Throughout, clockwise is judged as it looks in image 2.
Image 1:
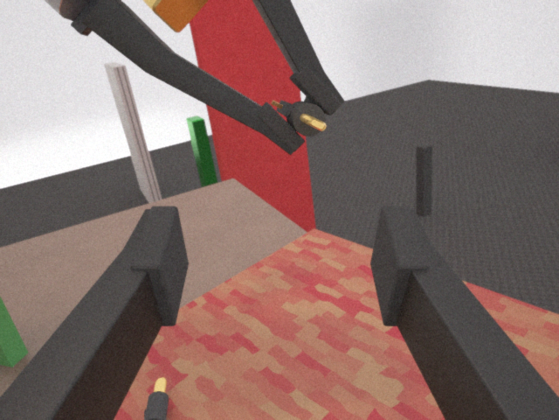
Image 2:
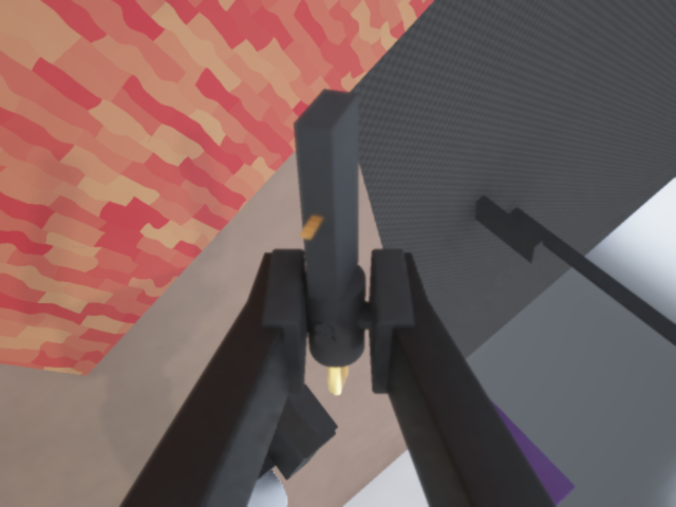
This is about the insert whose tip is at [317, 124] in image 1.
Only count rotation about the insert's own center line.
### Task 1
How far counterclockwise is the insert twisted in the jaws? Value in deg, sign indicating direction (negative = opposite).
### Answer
-20
